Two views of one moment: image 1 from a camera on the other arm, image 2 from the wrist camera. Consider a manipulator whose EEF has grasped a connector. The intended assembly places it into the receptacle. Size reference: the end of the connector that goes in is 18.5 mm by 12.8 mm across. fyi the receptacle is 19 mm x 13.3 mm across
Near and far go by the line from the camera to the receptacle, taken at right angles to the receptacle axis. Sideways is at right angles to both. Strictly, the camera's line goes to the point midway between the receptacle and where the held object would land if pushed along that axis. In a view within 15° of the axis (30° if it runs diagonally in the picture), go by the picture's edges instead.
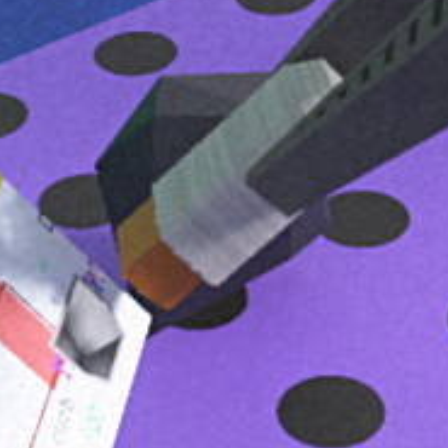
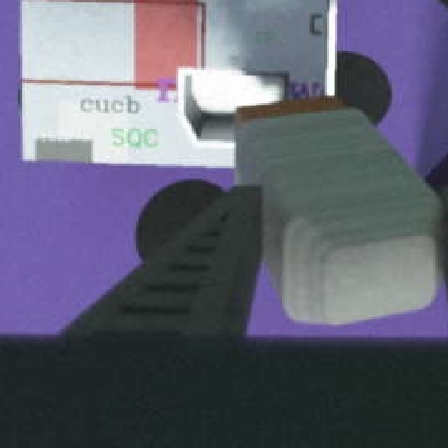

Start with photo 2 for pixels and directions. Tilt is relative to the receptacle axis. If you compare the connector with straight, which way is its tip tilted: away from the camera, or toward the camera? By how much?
Away from the camera, 6 degrees
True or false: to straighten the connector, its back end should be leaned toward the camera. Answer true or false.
false
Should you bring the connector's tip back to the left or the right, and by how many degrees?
The right, 18°
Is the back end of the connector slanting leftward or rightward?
It slants rightward.
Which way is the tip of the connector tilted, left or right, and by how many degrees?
Left, 18 degrees
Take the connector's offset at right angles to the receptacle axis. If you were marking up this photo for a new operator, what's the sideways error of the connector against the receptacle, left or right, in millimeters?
Right, 10 mm
